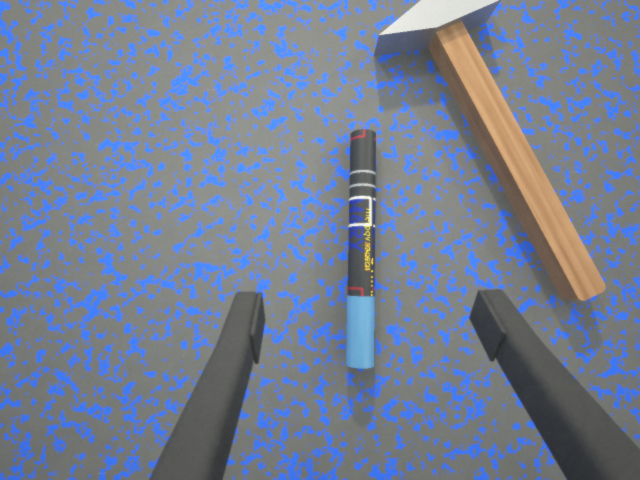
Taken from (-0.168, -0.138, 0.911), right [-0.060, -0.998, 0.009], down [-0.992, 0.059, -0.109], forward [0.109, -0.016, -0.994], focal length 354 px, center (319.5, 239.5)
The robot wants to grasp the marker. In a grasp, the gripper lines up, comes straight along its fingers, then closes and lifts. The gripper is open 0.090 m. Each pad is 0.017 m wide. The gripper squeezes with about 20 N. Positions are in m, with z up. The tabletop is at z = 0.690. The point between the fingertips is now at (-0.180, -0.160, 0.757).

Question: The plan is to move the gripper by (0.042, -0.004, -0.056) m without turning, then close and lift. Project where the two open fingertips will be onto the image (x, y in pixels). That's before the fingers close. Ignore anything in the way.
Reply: (281, 227) and (431, 226)

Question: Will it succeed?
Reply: Yes

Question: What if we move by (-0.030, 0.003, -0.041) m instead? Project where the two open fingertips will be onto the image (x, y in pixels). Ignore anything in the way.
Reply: (272, 356) and (440, 354)

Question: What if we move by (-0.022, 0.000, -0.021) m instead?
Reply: (272, 347) and (458, 345)

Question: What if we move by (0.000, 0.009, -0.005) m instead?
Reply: (246, 306) and (448, 304)

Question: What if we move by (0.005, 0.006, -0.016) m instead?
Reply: (256, 292) and (444, 291)

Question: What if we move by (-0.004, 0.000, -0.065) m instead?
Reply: (280, 304) and (427, 303)

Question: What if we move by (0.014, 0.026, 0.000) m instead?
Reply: (202, 277) and (410, 276)
